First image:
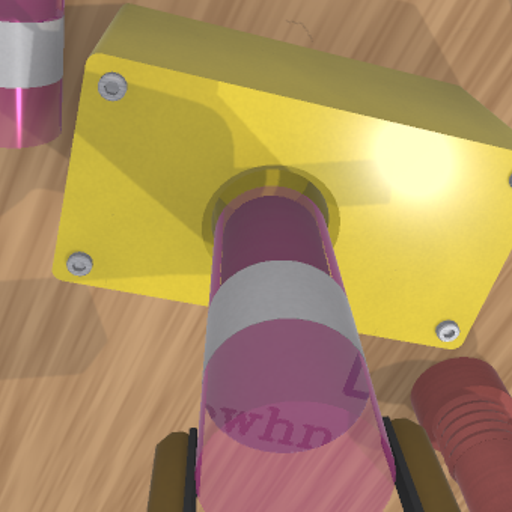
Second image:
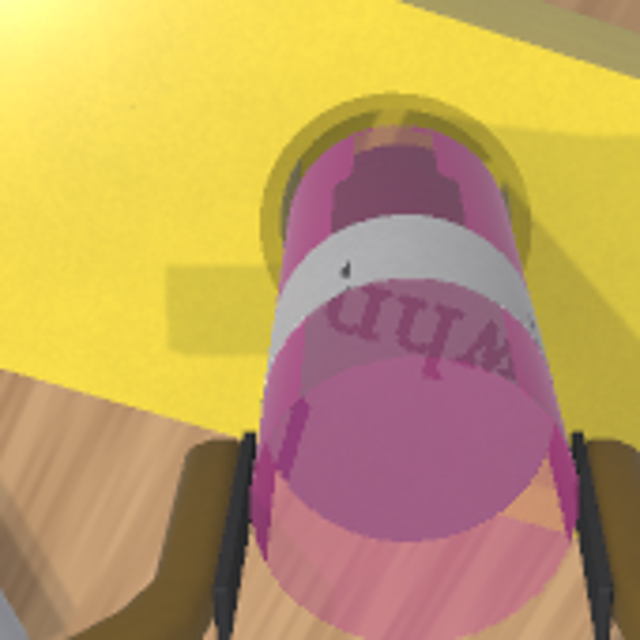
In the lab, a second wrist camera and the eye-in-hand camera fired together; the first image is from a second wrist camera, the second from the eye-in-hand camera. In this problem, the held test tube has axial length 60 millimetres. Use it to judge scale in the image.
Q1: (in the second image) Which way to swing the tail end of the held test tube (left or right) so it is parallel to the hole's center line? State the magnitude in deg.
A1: Left, 2.7°

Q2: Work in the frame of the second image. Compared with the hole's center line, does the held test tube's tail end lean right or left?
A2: Right

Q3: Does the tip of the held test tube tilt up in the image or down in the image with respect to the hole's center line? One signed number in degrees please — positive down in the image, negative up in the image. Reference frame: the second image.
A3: -4.1

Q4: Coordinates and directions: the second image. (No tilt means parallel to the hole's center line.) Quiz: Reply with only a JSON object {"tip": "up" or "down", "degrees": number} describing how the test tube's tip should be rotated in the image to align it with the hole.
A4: {"tip": "down", "degrees": 4.1}
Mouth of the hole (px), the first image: [271, 227]
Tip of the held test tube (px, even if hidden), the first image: [270, 235]
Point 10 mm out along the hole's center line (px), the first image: [276, 254]
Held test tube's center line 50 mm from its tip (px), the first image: [288, 417]
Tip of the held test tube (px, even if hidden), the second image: [398, 230]
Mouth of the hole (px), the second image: [395, 230]
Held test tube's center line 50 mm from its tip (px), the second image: [411, 444]
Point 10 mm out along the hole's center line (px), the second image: [392, 255]
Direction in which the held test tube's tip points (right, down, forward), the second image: [-0.03, -0.44, 0.90]
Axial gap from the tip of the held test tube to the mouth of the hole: 0.22 cm
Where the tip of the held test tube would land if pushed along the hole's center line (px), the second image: [398, 225]
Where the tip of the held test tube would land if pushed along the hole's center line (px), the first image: [269, 229]
